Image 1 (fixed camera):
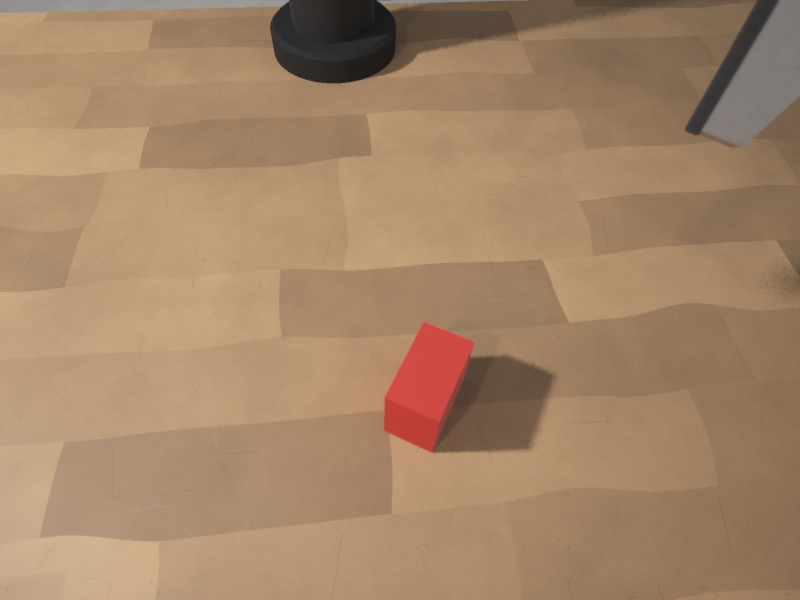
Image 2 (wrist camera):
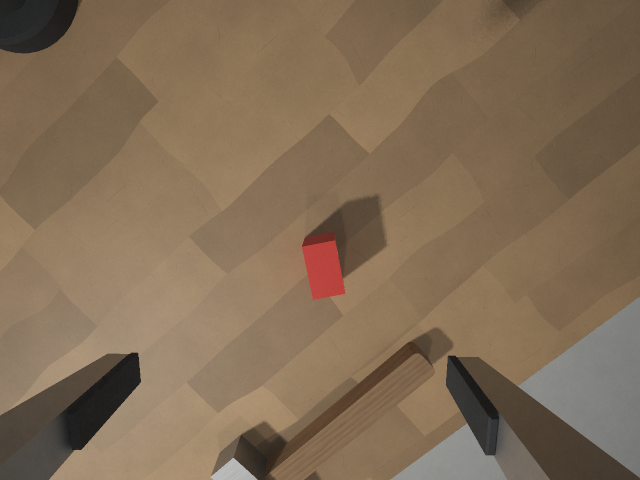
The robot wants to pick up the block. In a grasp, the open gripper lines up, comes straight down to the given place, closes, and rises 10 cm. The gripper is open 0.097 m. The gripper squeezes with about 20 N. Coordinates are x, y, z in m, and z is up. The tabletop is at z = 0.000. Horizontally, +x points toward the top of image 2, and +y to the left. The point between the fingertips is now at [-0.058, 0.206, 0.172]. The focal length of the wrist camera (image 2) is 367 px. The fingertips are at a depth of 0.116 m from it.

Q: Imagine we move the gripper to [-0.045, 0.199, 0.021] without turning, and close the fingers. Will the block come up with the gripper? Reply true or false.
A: true
